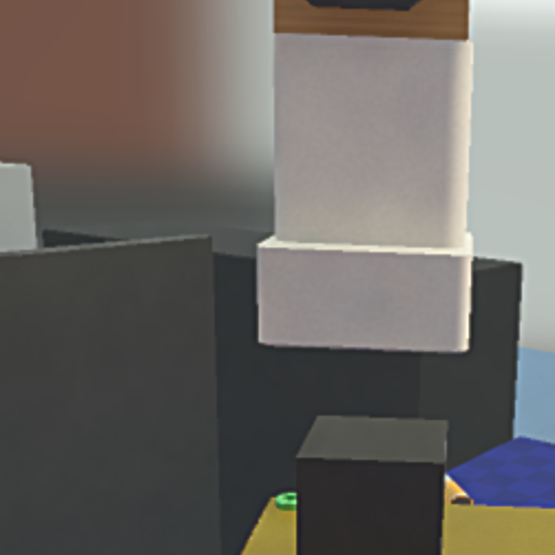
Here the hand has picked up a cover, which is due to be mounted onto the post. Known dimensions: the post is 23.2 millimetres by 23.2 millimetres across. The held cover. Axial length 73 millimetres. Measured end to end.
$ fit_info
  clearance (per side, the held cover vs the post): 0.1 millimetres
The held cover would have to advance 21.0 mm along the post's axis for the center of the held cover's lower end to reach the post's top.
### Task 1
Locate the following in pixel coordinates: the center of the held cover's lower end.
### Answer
(371, 328)
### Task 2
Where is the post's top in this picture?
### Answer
(377, 437)
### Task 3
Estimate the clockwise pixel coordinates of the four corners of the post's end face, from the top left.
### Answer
(318, 415), (447, 420), (444, 463), (296, 457)
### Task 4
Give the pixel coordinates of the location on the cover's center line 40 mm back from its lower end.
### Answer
(376, 46)
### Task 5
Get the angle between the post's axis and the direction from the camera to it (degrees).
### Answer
72 deg
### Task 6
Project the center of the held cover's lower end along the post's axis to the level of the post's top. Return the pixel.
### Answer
(369, 460)
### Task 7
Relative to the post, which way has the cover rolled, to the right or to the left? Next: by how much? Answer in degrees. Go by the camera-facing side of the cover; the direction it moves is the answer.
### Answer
0 deg
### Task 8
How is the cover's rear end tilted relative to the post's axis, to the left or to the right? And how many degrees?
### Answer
0 deg
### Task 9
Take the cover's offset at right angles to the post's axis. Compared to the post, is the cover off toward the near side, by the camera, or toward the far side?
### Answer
Toward the near side, 11.9 mm.
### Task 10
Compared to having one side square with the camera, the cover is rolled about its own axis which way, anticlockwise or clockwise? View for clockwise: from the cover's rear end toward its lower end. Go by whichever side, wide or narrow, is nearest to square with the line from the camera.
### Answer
Clockwise
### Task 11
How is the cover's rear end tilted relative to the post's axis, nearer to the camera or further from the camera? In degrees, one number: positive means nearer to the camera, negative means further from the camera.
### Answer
0
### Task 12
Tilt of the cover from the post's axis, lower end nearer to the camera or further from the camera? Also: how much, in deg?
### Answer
0 deg
